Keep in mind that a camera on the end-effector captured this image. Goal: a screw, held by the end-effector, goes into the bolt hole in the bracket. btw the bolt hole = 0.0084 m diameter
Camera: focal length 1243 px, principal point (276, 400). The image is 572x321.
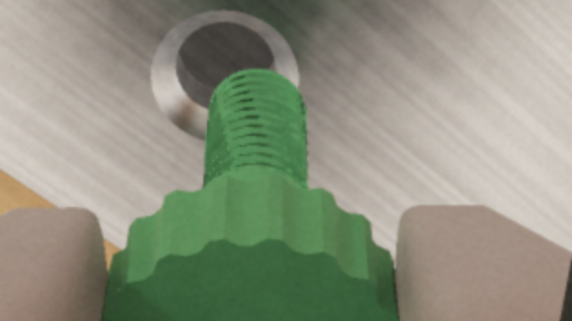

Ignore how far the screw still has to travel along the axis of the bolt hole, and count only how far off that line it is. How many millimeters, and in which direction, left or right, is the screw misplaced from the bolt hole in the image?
2.7 mm, right
